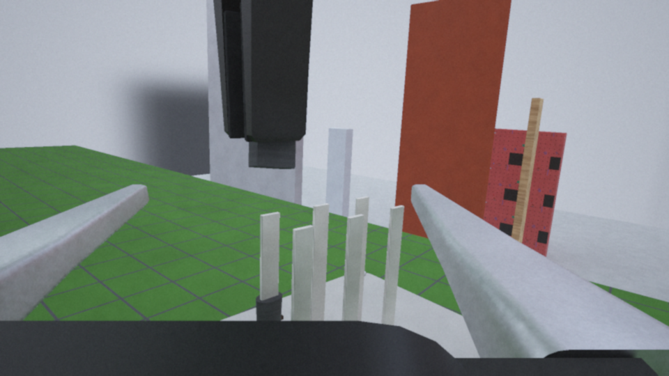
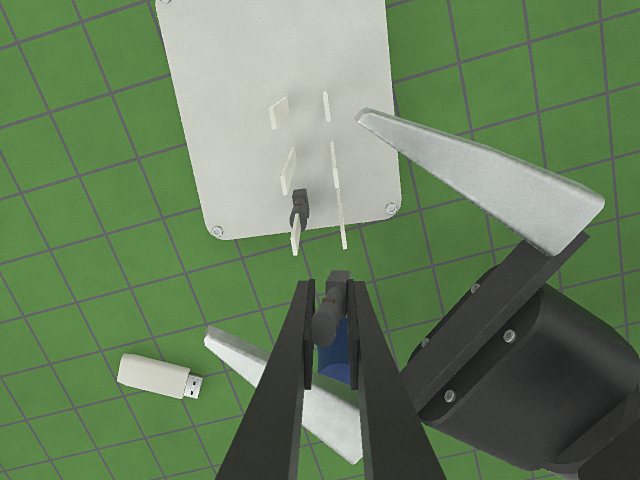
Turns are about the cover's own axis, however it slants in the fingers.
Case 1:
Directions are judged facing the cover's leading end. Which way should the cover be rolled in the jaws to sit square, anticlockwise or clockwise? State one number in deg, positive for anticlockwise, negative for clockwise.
-0.6
